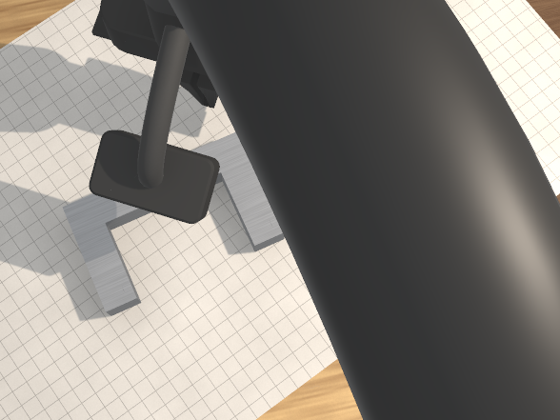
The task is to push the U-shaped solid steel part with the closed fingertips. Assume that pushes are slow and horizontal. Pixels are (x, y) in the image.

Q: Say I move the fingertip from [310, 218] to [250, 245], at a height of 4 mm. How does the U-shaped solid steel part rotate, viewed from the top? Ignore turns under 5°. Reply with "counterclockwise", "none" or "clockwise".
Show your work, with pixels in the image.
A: In the image, it goes mostly left.
The center of mass is at [169, 210].
The push's line passes below the center of mass.
Pushing left, below the center of mass, turns it clockwise.
Answer: clockwise
